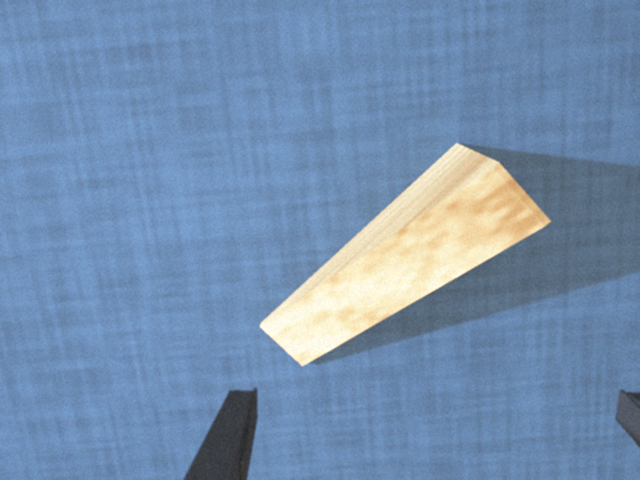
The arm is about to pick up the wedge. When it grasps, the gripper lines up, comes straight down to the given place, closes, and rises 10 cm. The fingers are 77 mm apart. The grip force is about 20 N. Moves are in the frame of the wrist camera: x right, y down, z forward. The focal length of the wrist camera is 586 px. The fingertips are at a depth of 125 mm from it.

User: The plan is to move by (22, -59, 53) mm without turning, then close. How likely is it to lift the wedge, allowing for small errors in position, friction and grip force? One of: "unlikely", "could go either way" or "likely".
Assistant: unlikely

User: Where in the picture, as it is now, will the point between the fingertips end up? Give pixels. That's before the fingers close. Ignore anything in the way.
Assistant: (473, 160)

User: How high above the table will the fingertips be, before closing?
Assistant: 25 mm
